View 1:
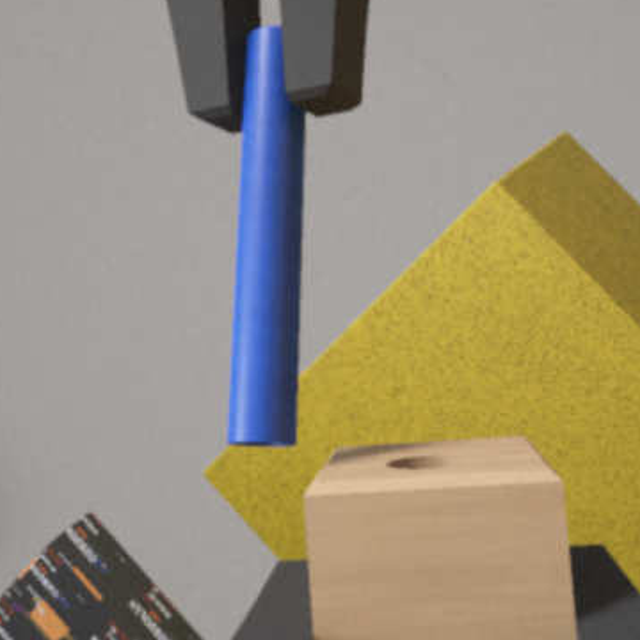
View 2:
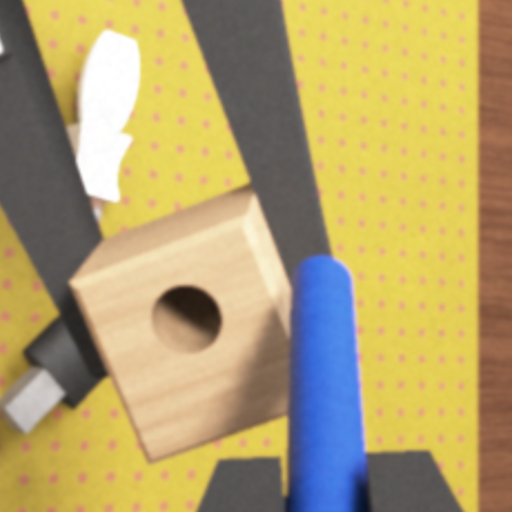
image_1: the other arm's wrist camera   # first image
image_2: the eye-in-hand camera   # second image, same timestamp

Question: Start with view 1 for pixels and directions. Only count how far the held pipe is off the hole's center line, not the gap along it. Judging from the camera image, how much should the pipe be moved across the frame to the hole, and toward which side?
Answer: 19.3 mm toward the right

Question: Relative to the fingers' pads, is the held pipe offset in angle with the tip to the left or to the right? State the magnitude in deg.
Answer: left, 1.2°

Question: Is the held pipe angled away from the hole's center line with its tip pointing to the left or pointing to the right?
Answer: left

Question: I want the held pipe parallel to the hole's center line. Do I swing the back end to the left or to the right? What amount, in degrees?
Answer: left, 5.1°

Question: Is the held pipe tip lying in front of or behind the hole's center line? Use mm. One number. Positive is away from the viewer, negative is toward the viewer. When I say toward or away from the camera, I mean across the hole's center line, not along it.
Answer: +3.0

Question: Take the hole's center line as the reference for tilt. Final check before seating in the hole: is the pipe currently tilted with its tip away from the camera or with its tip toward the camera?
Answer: It is tilted with its tip 12.2° toward the camera.

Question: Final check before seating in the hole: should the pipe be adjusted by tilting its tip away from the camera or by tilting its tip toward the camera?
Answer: It should be adjusted by tilting its tip 12.2° away from the camera.
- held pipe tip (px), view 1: (262,444)
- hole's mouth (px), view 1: (428,461)
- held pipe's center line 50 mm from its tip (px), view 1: (276,63)
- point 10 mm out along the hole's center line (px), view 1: (422,374)
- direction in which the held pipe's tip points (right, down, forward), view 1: [-0.02, 0.96, -0.28]
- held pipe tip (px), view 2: (321,283)
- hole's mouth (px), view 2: (186,319)
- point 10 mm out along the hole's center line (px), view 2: (177,343)
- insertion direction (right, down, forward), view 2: [0.09, -0.13, 0.99]
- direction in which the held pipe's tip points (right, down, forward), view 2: [0.07, -0.35, 0.93]
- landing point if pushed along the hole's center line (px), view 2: (321,277)
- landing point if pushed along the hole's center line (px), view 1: (263,470)

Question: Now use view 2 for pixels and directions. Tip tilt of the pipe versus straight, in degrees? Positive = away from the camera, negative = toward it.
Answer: -12.7°

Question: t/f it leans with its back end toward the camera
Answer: false
